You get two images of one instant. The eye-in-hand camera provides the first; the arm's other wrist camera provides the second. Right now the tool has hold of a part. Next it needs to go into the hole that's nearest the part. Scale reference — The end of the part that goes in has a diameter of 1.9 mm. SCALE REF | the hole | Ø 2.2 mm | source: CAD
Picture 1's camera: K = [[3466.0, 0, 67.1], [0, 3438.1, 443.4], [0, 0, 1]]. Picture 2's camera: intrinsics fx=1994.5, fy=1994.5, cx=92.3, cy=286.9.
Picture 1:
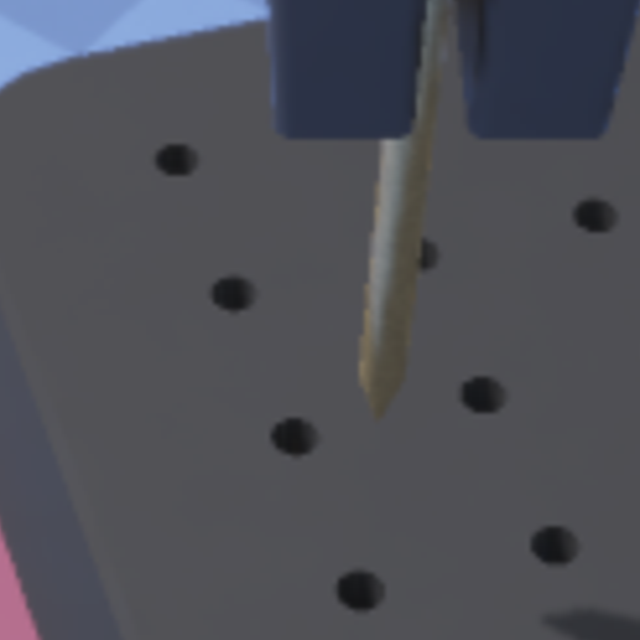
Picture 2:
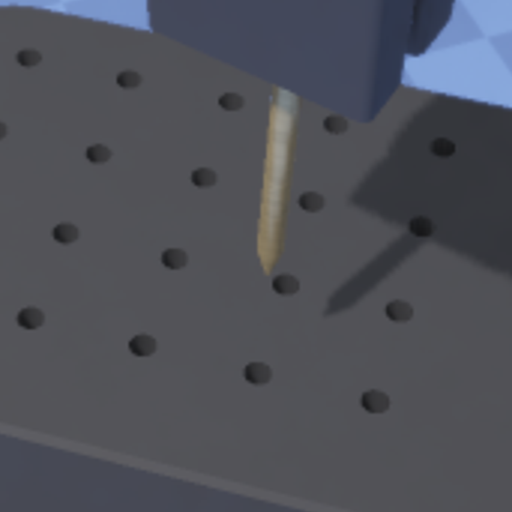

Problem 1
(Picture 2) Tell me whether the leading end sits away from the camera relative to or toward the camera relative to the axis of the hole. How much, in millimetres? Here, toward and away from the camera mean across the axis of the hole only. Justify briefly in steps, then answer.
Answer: Picture 2: leading end at (267, 274), hole at (258, 373)
Picture 1: leading end at (377, 418), hole at (360, 590)
Let g be the gap along the axis, d the offset away from picture 2's camera, and s the offset to the right in picture 2
s ≈ -0.1 mm
In picture 2 it looks 7.0 mm out along the axis: 0.6 g + 0.8 d = 7.0
In picture 1 it looks -0.1 mm across the axis (right is positive): 0.84 d + 0.55 s = -0.1
Solving: g = 11.7 mm, d = -0.1 mm
Final answer: toward, 0.1 mm
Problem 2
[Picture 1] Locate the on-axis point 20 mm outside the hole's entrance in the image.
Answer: (394, 283)
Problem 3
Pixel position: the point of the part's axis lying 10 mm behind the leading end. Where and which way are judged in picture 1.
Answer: (396, 252)
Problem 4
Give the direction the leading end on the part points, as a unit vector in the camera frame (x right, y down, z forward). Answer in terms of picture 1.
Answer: [0.00, 0.63, 0.78]
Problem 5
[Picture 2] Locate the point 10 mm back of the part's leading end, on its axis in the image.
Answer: (278, 178)
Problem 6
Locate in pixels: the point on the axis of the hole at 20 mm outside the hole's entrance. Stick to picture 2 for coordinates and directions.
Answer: (277, 194)
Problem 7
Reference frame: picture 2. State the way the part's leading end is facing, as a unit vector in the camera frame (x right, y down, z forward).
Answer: [0.00, 0.63, 0.78]
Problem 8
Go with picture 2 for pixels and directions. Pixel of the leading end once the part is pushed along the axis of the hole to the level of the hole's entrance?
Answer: (256, 373)
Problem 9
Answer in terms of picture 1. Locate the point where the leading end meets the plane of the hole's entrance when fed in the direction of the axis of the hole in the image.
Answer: (358, 589)
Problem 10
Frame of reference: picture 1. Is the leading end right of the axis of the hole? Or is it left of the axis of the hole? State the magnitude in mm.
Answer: left, 0.1 mm
